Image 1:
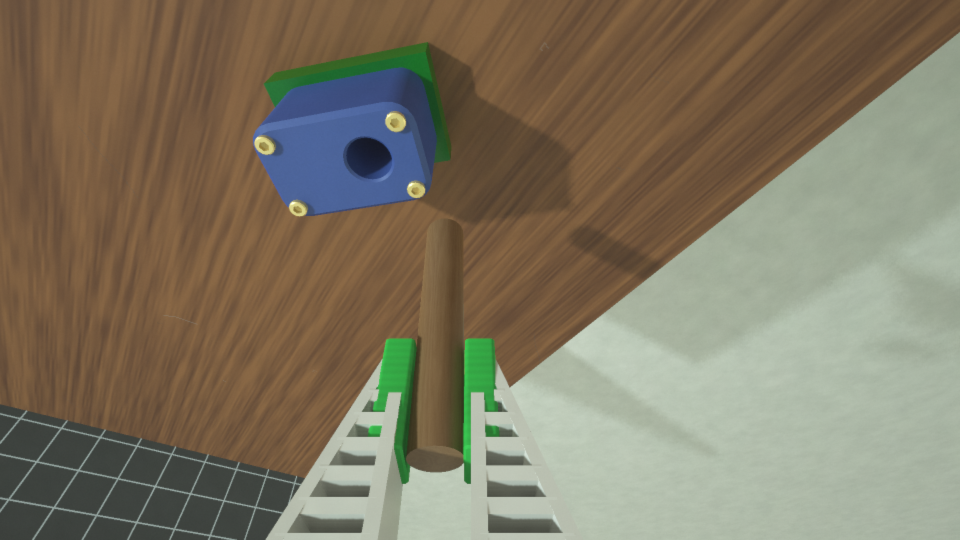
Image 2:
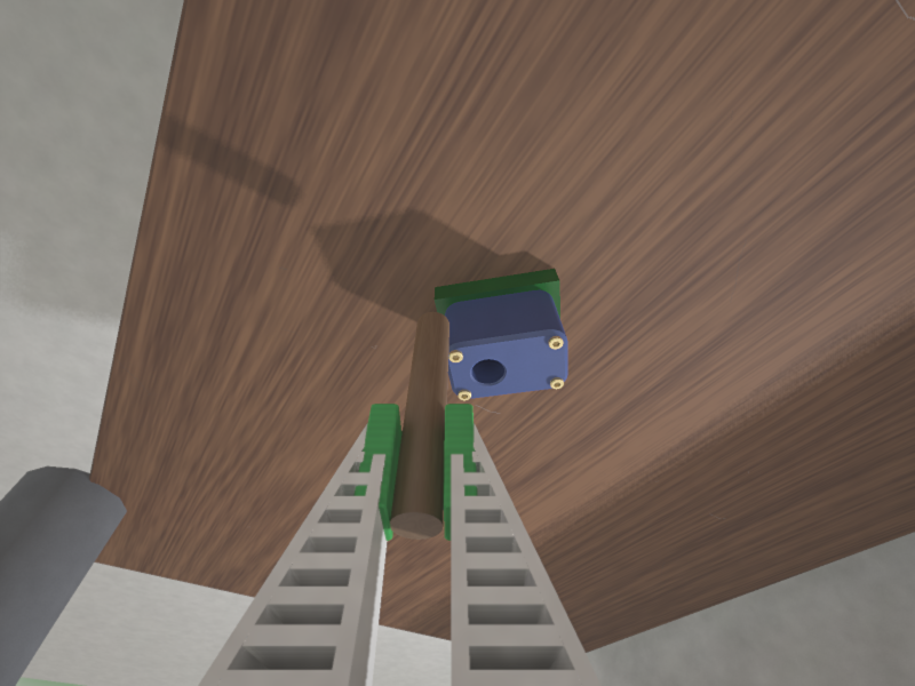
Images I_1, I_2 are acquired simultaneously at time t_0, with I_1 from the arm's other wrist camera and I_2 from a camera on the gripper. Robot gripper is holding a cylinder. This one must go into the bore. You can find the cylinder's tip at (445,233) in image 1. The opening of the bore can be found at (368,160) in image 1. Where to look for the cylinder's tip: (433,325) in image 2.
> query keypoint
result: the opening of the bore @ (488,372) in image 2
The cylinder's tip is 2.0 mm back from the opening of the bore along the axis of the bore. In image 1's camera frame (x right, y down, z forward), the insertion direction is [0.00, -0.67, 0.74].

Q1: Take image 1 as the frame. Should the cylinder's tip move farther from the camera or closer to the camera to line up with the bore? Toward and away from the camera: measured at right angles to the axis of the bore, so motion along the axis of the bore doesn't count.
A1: closer

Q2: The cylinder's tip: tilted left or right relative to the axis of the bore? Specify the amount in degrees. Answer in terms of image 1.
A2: 1° left
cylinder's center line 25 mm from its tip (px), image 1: (443,280)
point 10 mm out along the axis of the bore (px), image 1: (363,176)
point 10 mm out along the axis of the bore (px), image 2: (489,388)
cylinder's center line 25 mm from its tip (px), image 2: (429,367)
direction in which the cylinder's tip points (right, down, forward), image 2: [0.02, -0.62, 0.78]
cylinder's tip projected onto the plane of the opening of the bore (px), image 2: (433,322)
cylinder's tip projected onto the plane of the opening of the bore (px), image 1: (445,229)
